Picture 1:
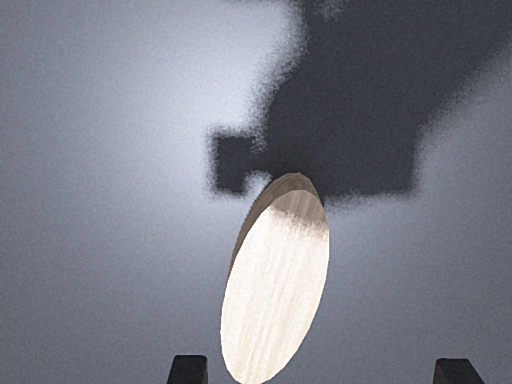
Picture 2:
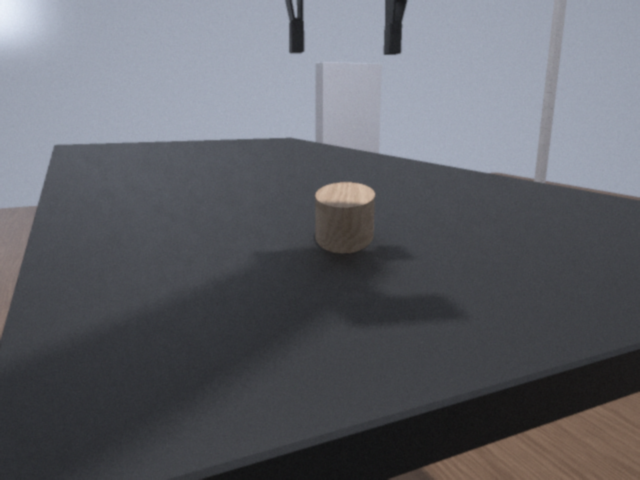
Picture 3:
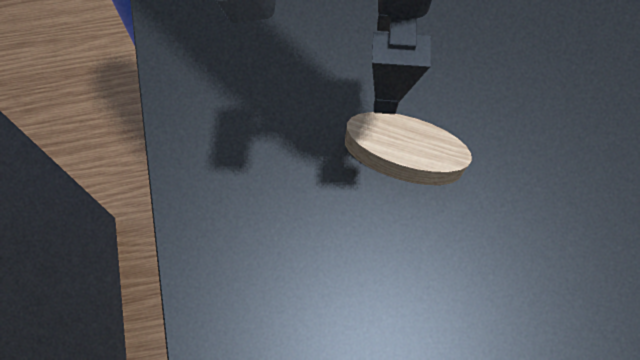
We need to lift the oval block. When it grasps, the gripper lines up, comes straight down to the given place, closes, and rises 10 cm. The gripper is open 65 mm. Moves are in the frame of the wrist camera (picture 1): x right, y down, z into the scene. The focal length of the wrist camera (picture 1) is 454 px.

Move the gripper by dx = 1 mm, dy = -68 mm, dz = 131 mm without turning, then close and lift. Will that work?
No.

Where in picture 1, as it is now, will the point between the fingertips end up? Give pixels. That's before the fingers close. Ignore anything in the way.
[290, 168]
